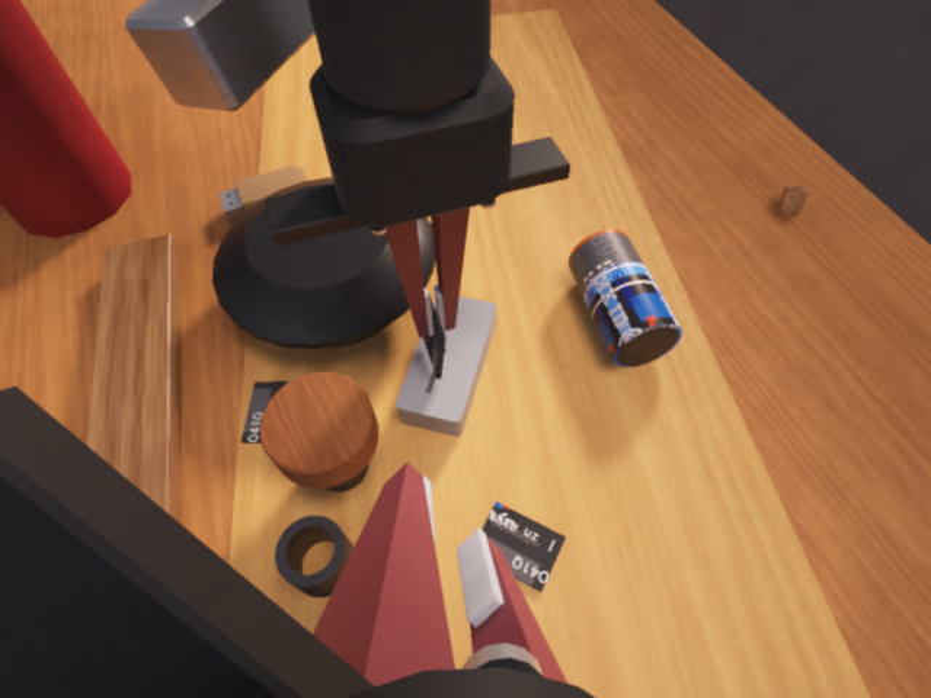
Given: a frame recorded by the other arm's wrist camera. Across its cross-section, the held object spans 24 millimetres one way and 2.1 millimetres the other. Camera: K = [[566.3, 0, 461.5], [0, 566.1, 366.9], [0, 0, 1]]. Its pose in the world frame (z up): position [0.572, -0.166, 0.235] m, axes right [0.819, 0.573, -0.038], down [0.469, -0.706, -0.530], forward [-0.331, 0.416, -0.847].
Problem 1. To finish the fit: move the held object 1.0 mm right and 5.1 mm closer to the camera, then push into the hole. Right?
Not yet. Swing the held object's top 7° left, pivoting on its leading end. Turn it 34° clockwise, as seen from its top. Then make that move, and push it straight in.
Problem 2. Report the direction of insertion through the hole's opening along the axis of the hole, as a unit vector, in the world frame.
[0.00, 0.00, -1.00]
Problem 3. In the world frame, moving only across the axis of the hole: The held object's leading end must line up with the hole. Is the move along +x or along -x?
+x
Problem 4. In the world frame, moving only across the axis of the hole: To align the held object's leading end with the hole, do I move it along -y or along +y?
-y
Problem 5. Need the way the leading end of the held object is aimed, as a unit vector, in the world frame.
[-0.10, -0.08, -0.99]
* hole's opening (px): (435, 370)
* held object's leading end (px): (431, 357)
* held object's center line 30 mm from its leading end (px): (435, 317)
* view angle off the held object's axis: 34°
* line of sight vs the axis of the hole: 32°
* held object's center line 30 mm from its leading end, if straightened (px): (425, 318)
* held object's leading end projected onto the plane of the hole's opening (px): (432, 361)
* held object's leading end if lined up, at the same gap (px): (435, 366)
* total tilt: 7°
